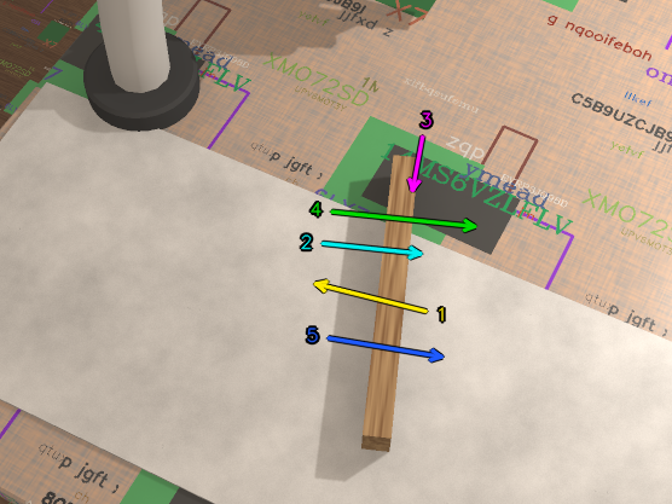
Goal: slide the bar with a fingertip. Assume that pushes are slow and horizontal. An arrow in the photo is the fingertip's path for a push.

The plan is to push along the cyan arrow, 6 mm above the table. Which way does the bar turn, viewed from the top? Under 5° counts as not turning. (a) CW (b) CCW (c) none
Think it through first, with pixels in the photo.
The push goes from (322, 243) to (420, 253).
In the photo, it goes mostly right.
The center of mass is at (391, 295). Projected to the push's height, it's at (390, 299).
The push's line passes above the center of mass.
Pushing right, above the center of mass, turns it clockwise.
Answer: a
